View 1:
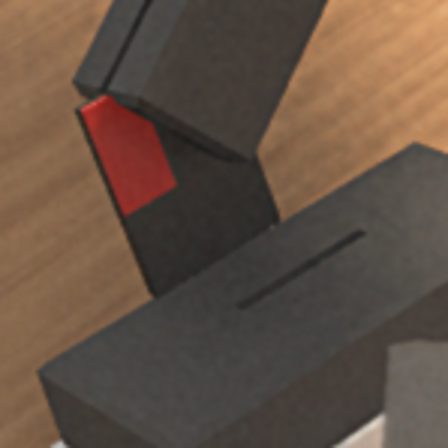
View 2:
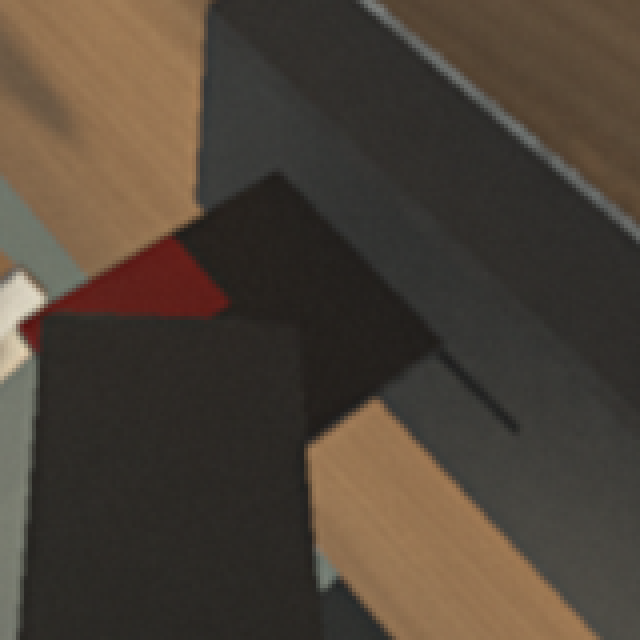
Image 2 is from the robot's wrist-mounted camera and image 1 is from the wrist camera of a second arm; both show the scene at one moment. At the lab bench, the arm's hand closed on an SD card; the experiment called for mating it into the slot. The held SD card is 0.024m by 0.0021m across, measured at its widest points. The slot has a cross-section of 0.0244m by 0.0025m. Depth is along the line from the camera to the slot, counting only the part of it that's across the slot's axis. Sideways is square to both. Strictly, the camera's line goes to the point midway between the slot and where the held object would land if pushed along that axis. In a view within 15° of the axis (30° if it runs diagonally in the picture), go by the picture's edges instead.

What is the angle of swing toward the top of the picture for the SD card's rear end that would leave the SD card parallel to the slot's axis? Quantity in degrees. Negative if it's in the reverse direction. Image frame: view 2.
-3

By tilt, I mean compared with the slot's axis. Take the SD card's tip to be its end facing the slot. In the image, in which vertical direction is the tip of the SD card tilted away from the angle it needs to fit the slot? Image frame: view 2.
Down
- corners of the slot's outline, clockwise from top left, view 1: [234, 305], [358, 229], [368, 233], [243, 310]
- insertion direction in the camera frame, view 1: [0.18, 0.89, 0.42]

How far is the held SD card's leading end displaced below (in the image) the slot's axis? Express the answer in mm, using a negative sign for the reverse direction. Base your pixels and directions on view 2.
-10.7

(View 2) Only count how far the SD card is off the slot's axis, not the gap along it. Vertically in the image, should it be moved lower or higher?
Lower
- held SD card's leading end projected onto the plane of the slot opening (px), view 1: [224, 278]
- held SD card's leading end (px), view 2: [356, 256]
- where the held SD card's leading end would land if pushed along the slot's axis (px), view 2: [383, 235]

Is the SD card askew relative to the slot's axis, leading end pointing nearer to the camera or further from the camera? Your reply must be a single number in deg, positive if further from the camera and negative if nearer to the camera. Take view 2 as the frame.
5
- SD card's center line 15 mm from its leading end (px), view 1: [184, 172]
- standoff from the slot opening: 3.8 mm
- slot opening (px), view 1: [302, 268]
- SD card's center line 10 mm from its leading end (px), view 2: [279, 305]
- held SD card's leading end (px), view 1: [217, 258]

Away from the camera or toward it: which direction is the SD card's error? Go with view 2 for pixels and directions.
Toward the camera.

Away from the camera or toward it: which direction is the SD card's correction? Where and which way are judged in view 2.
Away from the camera.
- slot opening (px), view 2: [428, 340]
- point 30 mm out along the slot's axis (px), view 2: [200, 524]
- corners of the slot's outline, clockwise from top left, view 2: [347, 251], [521, 427], [516, 437], [344, 263]
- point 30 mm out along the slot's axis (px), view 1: [253, 96]

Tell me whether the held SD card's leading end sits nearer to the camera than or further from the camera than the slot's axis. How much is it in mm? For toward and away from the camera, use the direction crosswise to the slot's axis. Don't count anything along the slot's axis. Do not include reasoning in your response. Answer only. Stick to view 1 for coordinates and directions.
4.4 mm further

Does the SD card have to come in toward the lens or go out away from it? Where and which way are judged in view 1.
in

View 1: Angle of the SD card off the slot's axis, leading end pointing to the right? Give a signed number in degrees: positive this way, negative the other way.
4

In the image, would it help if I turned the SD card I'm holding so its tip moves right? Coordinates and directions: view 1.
No

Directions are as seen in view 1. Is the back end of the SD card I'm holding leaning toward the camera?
No.
